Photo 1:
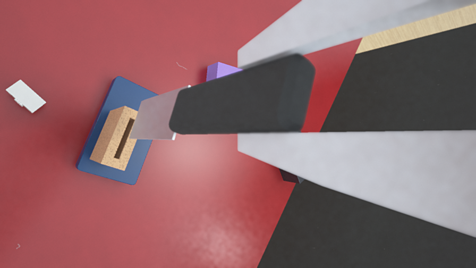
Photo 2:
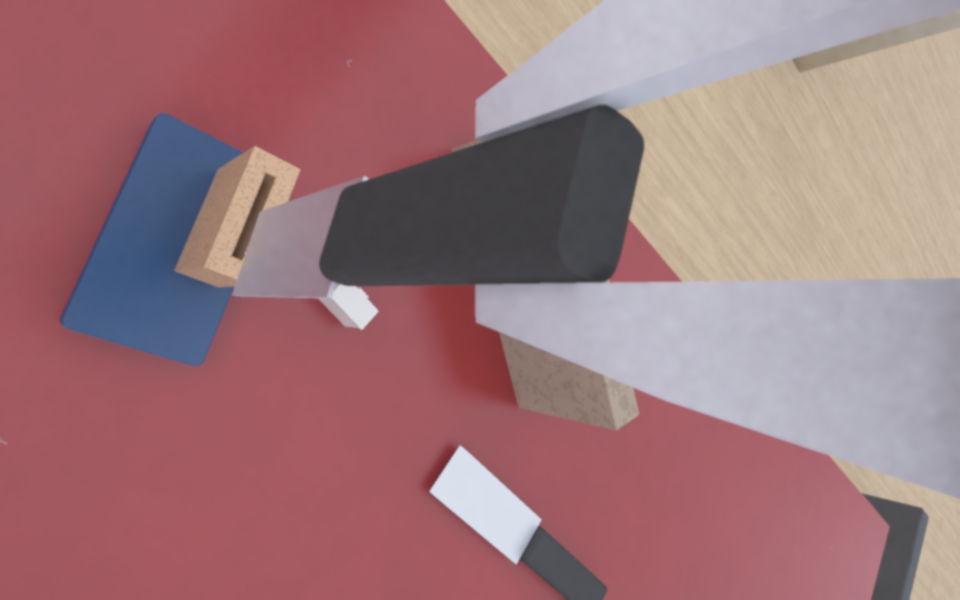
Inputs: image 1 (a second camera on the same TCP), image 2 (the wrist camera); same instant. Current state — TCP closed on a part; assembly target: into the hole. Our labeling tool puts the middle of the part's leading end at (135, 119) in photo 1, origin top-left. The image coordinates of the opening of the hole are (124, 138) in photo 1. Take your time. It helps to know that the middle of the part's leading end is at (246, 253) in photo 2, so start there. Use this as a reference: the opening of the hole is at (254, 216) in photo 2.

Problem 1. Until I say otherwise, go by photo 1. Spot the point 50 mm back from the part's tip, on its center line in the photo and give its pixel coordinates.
(162, 115)
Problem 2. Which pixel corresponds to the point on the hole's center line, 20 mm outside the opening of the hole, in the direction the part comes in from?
(132, 138)
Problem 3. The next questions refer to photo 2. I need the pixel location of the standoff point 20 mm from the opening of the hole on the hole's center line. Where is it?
(274, 209)
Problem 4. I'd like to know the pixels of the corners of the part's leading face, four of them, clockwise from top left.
(259, 212), (261, 213), (233, 295), (231, 294)
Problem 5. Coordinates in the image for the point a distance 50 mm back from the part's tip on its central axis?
(305, 243)
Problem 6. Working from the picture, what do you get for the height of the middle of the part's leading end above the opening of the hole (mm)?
9 mm
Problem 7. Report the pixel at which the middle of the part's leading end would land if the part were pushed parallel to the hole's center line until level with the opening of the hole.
(238, 254)
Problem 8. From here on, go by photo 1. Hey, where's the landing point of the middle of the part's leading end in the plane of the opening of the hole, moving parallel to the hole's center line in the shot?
(132, 120)
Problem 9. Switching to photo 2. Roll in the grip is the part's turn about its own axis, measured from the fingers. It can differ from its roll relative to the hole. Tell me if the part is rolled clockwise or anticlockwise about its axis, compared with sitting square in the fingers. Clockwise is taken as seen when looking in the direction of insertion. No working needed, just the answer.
clockwise
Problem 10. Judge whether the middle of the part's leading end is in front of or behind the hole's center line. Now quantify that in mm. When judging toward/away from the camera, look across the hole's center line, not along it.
in front, 9 mm
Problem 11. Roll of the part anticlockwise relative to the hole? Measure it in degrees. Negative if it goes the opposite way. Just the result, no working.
3.3
